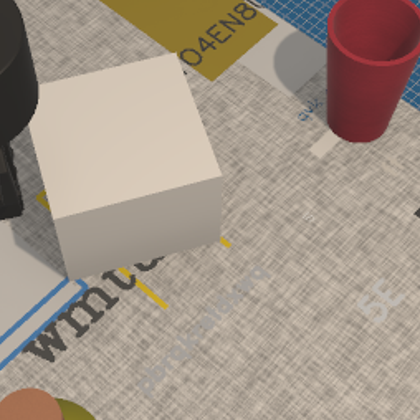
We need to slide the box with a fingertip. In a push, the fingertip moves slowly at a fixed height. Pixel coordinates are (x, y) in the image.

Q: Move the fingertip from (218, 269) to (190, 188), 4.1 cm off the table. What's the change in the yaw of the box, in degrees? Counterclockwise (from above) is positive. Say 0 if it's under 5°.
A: 22

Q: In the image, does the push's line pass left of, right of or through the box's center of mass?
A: Right of it
